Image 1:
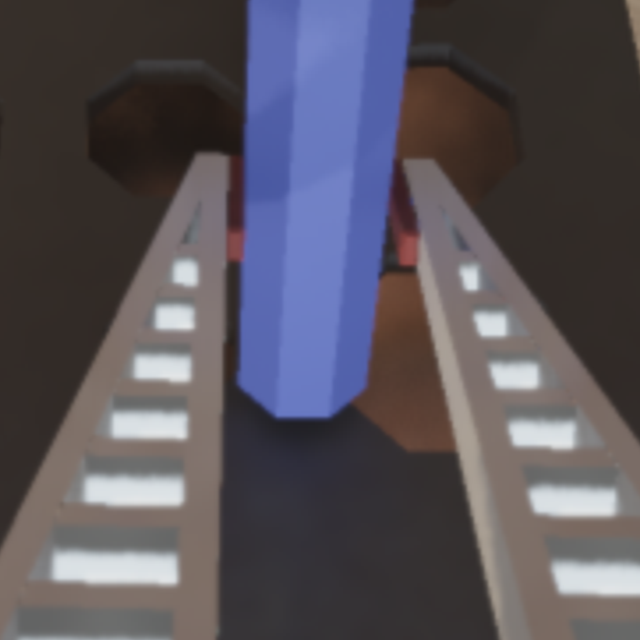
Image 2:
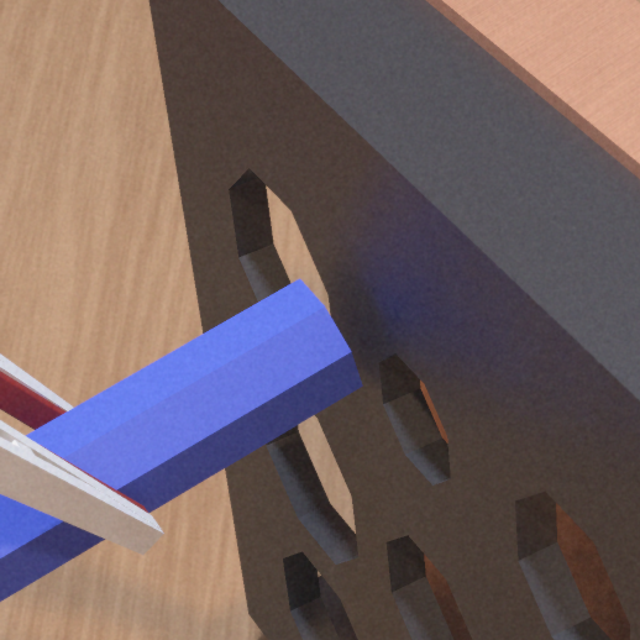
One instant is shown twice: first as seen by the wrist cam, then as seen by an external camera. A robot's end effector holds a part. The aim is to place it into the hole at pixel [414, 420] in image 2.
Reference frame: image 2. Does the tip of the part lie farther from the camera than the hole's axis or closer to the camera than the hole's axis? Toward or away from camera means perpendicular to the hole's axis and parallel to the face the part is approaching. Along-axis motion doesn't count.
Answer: farther
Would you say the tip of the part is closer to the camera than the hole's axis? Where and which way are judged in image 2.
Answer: no
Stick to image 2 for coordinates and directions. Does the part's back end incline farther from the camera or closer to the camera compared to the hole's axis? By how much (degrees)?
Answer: 7° farther
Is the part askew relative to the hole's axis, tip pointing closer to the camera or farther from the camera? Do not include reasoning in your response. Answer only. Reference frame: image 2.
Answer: closer
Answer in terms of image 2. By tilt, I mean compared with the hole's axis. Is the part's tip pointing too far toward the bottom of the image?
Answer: No
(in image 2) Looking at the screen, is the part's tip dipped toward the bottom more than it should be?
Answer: No
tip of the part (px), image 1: [301, 365]
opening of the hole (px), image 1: [169, 351]
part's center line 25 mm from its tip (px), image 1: [310, 245]
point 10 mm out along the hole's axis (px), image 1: [167, 317]
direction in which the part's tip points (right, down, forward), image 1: [-0.01, 0.71, 0.71]
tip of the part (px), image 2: [326, 334]
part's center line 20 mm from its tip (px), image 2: [202, 407]
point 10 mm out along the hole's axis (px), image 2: [349, 448]
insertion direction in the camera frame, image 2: [0.83, -0.35, 0.43]
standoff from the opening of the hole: 3.1 mm
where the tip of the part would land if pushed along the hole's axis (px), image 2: [346, 326]
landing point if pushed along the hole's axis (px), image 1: [300, 376]
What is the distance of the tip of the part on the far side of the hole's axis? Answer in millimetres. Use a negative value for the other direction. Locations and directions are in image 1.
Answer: -3.1
